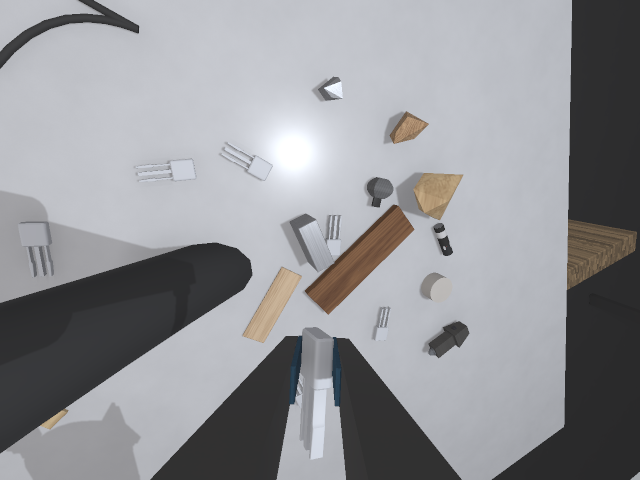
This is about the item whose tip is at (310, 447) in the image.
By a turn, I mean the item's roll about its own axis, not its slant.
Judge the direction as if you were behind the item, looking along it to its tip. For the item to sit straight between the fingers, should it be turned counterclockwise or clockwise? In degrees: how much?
clockwise, 22°

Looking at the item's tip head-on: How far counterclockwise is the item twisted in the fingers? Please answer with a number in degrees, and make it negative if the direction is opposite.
-22

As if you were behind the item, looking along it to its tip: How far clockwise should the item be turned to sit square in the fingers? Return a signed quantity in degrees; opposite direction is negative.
22

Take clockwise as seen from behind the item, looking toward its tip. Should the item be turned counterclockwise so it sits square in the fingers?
no
